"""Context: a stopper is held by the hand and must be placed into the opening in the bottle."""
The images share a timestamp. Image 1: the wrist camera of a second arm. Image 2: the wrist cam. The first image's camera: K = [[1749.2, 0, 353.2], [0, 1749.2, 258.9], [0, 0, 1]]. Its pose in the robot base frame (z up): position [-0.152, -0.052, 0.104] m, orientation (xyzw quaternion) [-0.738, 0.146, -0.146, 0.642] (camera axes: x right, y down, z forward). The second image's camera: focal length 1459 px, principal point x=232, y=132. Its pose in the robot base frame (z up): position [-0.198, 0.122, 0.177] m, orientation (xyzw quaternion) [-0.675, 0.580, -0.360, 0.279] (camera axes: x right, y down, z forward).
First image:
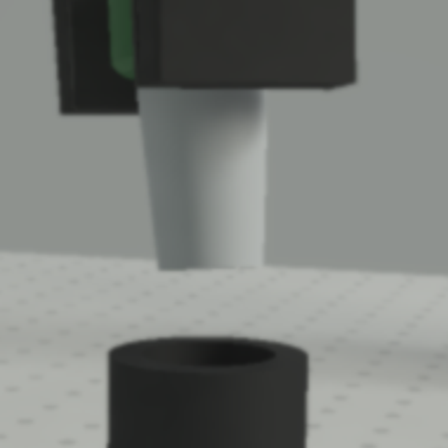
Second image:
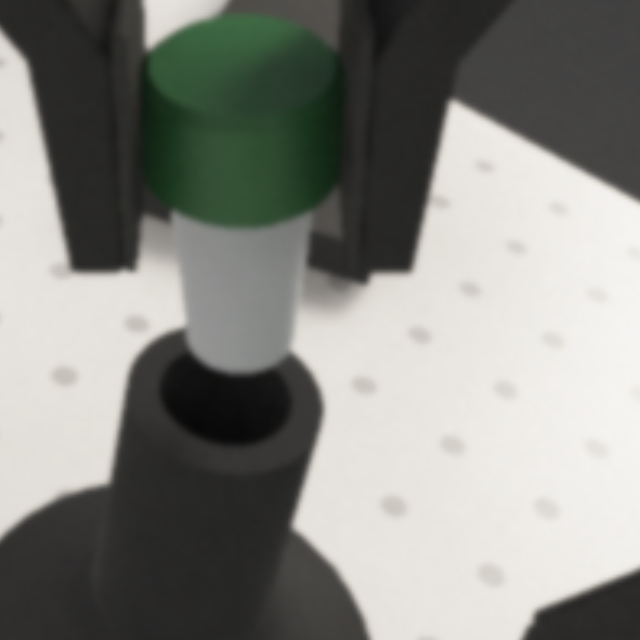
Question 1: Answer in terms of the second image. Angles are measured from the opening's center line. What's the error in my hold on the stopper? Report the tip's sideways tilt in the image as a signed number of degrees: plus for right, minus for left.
9°

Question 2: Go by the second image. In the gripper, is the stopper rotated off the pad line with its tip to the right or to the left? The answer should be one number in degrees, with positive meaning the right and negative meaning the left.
0
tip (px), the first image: x=210, y=268
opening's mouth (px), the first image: x=208, y=353
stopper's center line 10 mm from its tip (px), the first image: x=205, y=168
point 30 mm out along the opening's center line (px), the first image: x=214, y=51
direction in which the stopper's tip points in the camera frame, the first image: [0.05, 1.00, -0.01]
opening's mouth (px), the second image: x=225, y=394
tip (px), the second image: x=241, y=333
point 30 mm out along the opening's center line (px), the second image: x=280, y=158
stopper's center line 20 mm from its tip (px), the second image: x=241, y=169
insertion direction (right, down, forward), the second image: [-0.16, 0.80, 0.58]
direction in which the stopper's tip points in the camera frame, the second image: [0.00, 0.81, 0.59]
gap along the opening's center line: 9 mm
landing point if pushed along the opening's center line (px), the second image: x=226, y=394
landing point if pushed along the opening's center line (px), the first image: x=209, y=353
